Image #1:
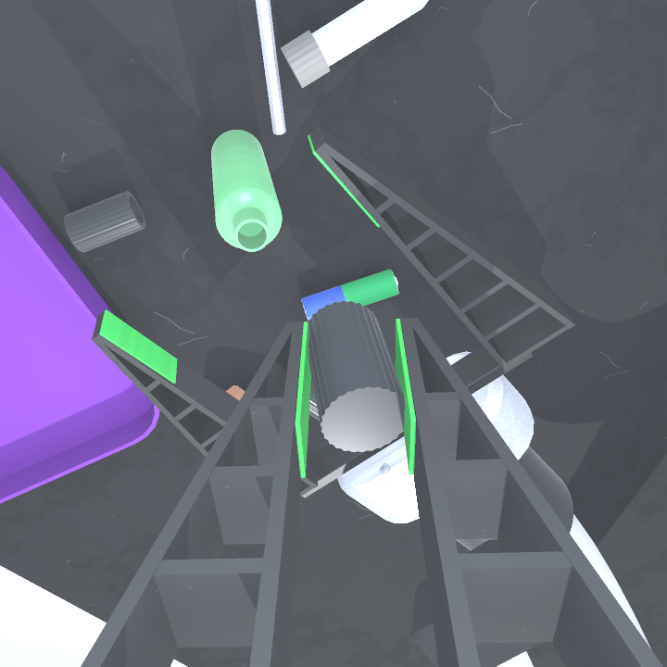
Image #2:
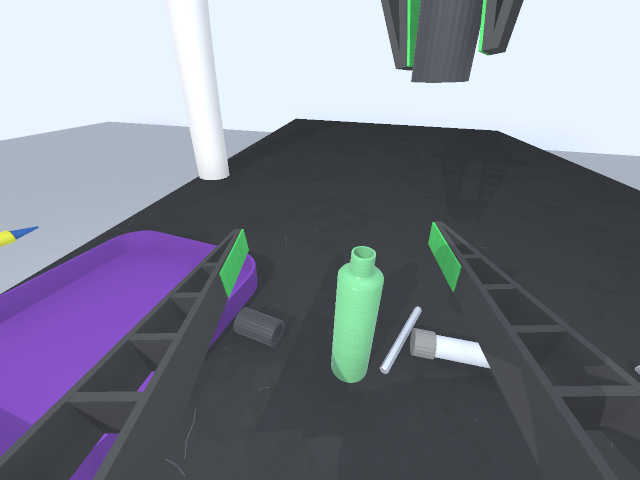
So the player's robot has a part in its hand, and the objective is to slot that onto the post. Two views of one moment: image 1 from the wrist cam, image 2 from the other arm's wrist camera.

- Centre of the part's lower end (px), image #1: (341, 332)
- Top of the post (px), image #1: (252, 235)
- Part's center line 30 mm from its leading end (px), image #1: (365, 420)
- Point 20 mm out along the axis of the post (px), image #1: (256, 261)
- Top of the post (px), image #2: (363, 252)
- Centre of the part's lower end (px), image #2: (439, 81)
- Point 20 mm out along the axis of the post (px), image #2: (368, 216)
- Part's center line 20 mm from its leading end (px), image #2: (451, 3)
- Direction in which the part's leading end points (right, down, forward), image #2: [0.03, 0.85, 0.52]
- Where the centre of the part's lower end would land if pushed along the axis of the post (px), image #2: (400, 260)
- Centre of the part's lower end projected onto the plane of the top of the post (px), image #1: (299, 214)
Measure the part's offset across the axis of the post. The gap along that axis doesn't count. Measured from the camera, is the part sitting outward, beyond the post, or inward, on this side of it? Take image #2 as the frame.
Inward
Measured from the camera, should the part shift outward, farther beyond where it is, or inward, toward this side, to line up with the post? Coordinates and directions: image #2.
Outward
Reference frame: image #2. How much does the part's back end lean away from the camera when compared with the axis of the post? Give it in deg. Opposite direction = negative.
-2
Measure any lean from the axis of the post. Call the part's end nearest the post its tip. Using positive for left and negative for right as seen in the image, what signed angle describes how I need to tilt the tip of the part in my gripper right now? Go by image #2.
3°
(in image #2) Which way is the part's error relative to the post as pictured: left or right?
Right
